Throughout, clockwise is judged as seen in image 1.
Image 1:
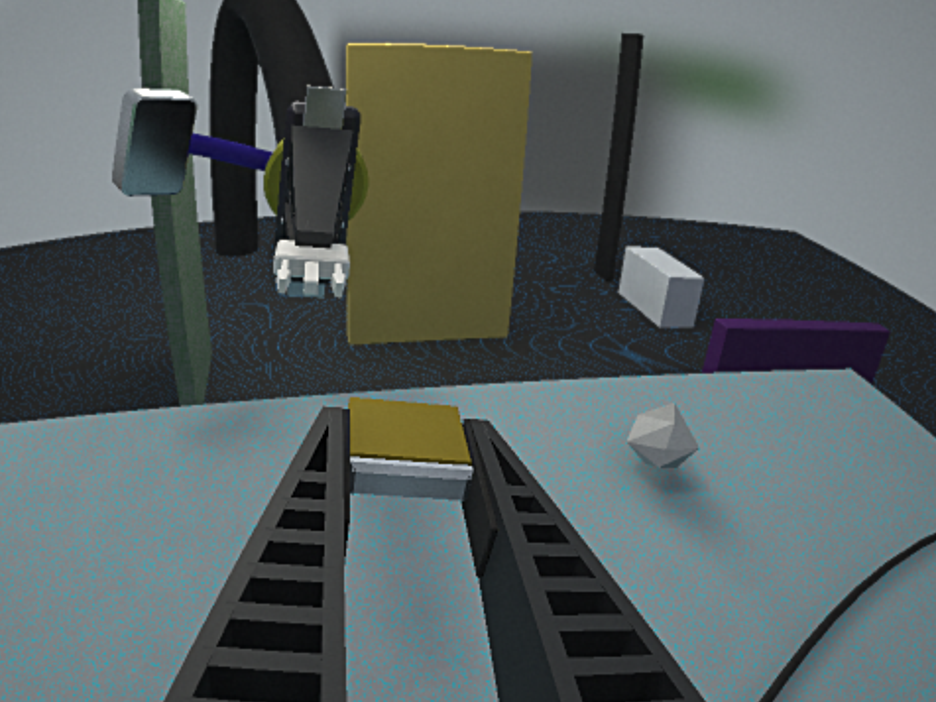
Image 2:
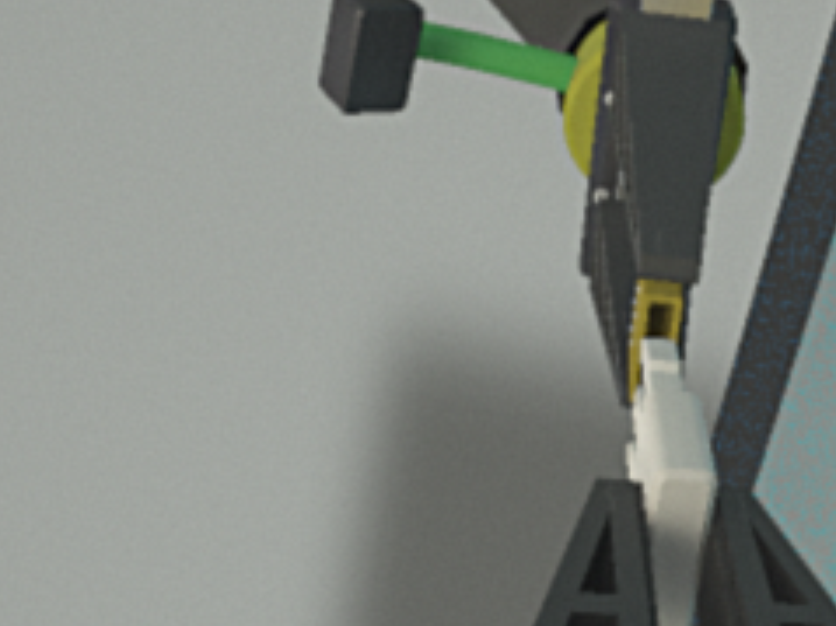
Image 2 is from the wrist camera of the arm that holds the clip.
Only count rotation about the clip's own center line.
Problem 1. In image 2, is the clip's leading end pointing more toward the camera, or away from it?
Away
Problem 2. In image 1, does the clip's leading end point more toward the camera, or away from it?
Toward
